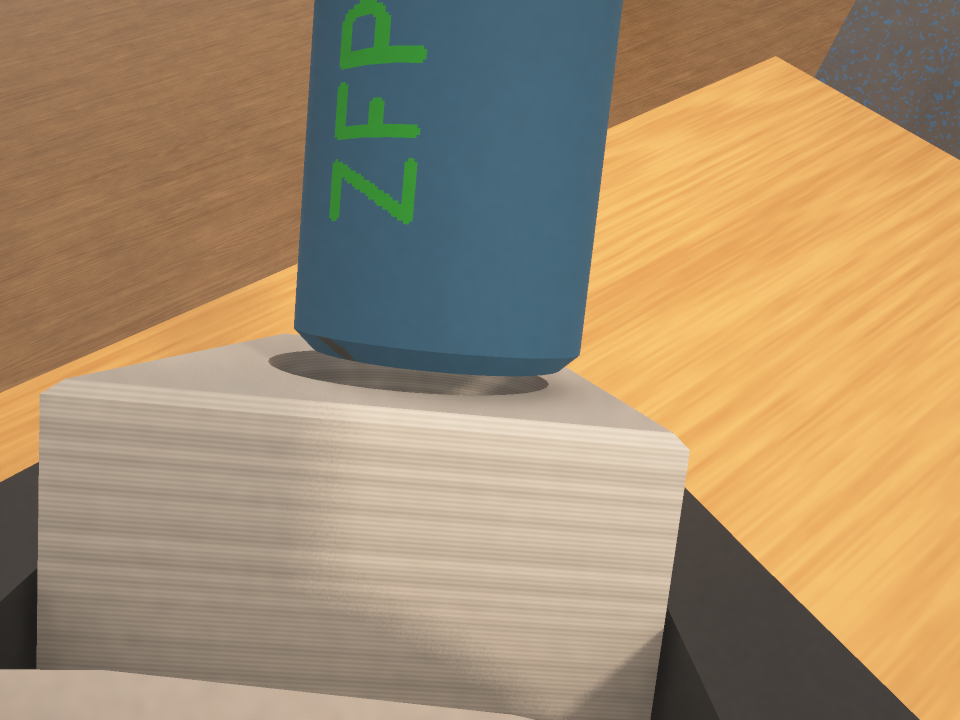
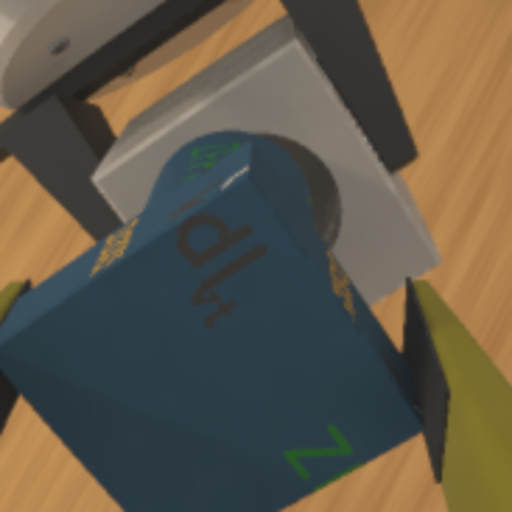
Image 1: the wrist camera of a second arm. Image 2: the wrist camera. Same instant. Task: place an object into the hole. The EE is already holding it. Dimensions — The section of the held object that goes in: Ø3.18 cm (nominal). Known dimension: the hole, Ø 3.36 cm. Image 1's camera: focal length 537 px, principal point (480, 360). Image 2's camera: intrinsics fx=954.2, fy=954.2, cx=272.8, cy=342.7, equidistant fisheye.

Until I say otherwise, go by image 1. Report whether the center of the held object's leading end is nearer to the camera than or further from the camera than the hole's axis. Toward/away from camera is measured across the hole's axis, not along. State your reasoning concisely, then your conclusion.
Image 1: leading end at (438, 355), hole at (413, 368)
Image 2: leading end at (231, 205), hole at (259, 213)
Let g be the gap along the axis, d the offset away from image 1's camera, and s the offset to the right in image 1
s ≈ 2.8 mm
In image 1 it looks 1.7 mm out along the axis: 0.99 g + 0.14 d = 1.7
In image 2 it looks -1.4 mm out along the axis: 0.31 g + 0.74 d + 0.6 s = -1.4
Solving: g = 2.5 mm, d = -5.2 mm
Final answer: nearer
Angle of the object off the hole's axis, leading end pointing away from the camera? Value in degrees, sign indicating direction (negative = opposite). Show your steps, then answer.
If it were straight, the object would be seen about 84° from end-on
It's seen about 84° from end-on
Its tail end leans 84 - 84 = 0°
Final answer: 0
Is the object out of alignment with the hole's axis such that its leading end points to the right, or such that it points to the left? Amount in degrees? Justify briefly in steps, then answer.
Leading end at (438, 355)
30 mm back along its center line: (463, 82)
If it were straight, that would be at (463, 82)
The difference has a component of 0.0 px to the left
At about 9.24 px/mm, that's 0.0 / 9.24 = 0.0 mm
Its tail end leans asin(0.0 / 30) = 0° that way
Final answer: 0°
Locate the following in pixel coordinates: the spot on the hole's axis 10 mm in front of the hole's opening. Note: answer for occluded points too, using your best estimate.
(420, 287)
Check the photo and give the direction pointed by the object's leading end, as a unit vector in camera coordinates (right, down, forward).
[-0.10, 0.99, 0.11]
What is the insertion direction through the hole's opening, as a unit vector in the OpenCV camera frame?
[-0.10, 0.99, 0.11]
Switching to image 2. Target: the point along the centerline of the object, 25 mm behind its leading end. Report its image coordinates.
(226, 248)
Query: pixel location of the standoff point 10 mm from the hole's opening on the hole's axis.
(258, 229)
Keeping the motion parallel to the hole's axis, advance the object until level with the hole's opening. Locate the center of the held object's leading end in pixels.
(232, 202)
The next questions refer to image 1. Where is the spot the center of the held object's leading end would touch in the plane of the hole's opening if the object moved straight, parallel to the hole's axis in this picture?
(436, 376)
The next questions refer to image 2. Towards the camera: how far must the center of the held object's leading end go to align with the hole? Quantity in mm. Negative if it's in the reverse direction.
-2.0
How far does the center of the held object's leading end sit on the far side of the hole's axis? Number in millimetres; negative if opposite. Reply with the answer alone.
-2.0
